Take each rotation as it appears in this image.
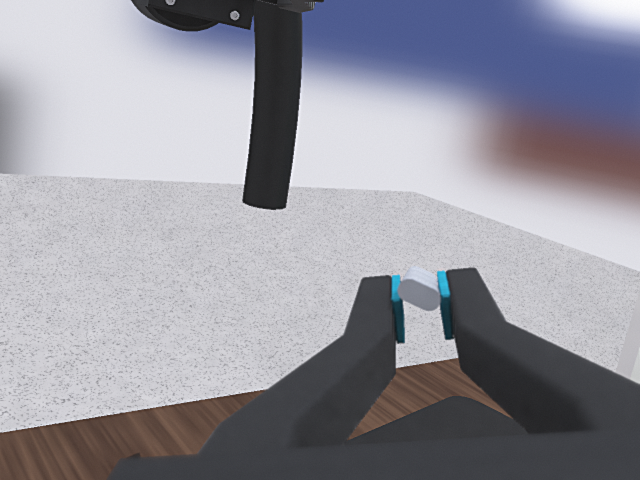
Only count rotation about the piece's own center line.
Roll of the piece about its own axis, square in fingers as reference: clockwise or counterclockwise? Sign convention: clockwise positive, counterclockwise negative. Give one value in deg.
30
